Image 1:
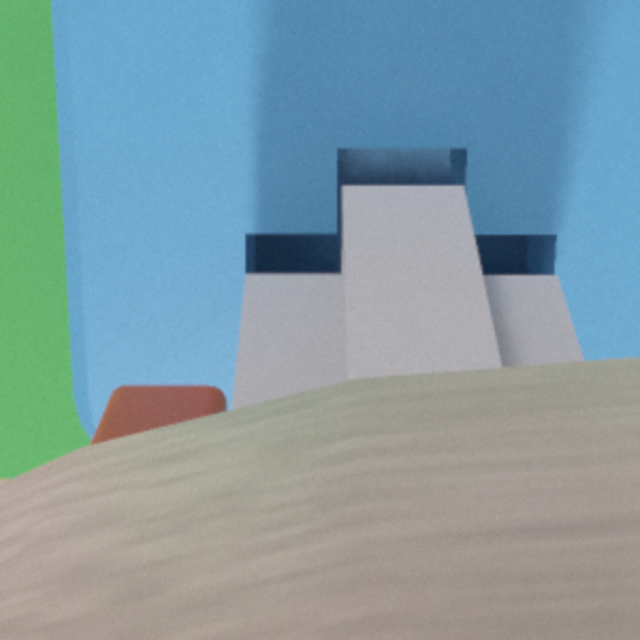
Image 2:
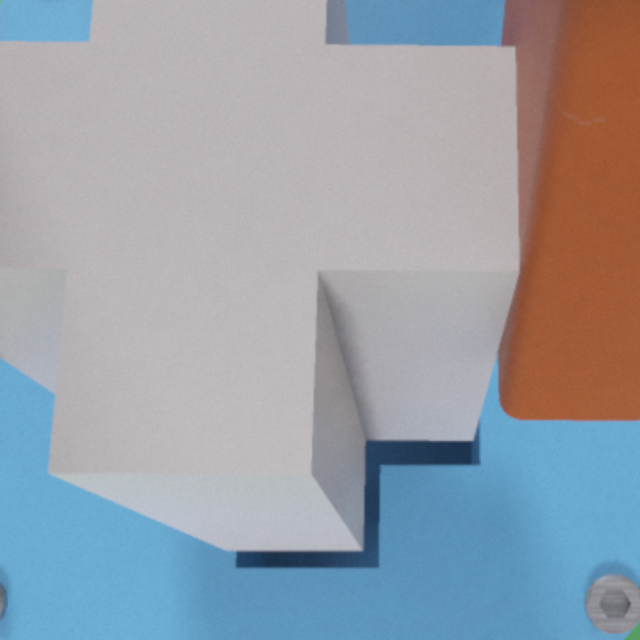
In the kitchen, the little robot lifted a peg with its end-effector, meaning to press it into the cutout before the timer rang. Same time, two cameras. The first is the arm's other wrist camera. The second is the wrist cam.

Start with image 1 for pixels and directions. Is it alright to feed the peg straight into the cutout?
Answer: Yes. It's lined up and straight, so slide it straight in.
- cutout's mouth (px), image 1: [399, 291]
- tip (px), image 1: [400, 328]
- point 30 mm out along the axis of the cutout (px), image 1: [413, 441]
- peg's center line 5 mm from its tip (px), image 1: [402, 351]
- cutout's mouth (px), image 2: [312, 395]
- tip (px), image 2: [301, 374]
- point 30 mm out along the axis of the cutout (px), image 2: [277, 317]
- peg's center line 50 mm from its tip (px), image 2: [206, 165]
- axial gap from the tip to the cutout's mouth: 8.8 mm
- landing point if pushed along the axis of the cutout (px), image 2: [309, 393]
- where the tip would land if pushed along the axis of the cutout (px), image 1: [396, 289]
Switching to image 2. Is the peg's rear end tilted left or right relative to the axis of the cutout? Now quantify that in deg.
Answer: 0°
